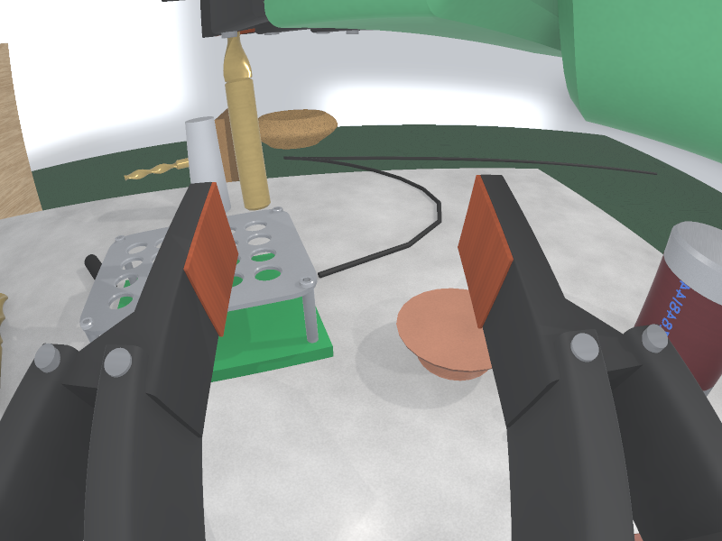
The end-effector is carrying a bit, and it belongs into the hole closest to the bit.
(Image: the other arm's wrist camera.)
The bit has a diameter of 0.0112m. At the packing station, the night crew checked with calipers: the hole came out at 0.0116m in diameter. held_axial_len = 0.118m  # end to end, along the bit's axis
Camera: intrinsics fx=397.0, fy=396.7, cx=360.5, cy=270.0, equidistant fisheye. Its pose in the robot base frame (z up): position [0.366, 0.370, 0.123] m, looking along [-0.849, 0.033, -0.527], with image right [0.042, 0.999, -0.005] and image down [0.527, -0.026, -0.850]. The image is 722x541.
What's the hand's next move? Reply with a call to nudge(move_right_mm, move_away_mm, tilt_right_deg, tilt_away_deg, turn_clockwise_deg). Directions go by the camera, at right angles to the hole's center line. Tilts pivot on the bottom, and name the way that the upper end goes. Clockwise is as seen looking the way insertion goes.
nudge(-0.8, 5.5, 3, -7, 0)

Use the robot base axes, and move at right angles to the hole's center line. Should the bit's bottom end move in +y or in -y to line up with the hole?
-y

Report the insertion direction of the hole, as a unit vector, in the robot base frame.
[0.00, 0.00, -1.00]

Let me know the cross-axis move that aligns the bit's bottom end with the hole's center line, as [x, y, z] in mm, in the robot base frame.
[-5.2, -2.1, 0.0]

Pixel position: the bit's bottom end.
(258, 207)

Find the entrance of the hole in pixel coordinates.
(262, 254)

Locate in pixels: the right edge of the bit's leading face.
(268, 205)

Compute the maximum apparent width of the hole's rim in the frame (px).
25 px

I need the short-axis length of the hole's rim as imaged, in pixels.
12 px

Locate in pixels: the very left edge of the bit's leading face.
(247, 209)

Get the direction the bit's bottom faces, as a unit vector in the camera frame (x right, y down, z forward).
[0.09, 0.90, 0.43]

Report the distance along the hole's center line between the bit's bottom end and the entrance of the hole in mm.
25.4 mm

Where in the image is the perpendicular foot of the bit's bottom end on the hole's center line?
(255, 202)

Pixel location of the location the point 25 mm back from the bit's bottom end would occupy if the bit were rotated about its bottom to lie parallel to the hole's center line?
(251, 148)

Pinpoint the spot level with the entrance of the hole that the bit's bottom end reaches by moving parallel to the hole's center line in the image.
(265, 259)
